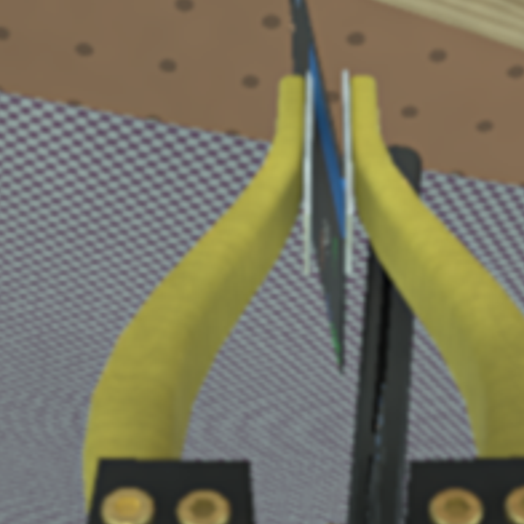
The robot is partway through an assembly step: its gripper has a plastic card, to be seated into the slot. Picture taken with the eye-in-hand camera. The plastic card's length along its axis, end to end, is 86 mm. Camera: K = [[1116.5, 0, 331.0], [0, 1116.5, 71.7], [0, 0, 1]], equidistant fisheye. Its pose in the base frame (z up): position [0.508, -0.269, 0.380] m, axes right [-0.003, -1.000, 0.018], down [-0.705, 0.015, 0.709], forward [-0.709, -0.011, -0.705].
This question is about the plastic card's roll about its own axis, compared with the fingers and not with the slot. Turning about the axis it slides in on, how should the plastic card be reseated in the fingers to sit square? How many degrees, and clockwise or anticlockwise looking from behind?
10 degrees clockwise
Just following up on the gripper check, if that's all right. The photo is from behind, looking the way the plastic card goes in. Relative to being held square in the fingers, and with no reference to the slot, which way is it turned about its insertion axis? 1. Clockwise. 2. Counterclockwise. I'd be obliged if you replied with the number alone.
2
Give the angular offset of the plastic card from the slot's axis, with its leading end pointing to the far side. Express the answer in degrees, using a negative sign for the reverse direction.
0
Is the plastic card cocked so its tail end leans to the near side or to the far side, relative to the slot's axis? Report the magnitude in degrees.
0°
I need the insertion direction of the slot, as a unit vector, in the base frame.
[-0.98, 0.00, -0.18]
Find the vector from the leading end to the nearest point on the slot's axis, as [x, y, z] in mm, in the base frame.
[-2.2, -14.6, 12.5]
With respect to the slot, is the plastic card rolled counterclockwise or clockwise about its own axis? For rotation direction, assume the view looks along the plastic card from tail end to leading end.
Counterclockwise
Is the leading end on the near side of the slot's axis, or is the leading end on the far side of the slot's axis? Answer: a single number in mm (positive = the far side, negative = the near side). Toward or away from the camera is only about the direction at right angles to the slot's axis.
12
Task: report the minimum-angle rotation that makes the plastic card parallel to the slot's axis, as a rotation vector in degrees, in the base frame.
[0, 0, 0]
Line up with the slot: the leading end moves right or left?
Right
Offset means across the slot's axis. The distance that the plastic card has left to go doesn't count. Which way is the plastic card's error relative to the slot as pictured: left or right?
Left
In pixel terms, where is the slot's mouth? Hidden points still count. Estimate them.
(384, 317)
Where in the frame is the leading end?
(319, 268)
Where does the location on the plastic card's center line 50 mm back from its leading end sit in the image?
(317, 159)
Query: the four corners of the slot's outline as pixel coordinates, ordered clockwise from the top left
(386, 209), (397, 210), (382, 434), (371, 433)
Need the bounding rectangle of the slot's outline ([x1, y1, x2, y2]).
[371, 209, 397, 434]
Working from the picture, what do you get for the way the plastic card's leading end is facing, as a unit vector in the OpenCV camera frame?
[0.00, 0.57, 0.82]
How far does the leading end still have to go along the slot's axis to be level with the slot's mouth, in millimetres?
0 mm
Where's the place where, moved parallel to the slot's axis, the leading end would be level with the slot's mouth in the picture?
(319, 268)
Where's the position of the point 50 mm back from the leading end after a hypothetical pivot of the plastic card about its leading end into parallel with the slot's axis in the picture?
(317, 159)
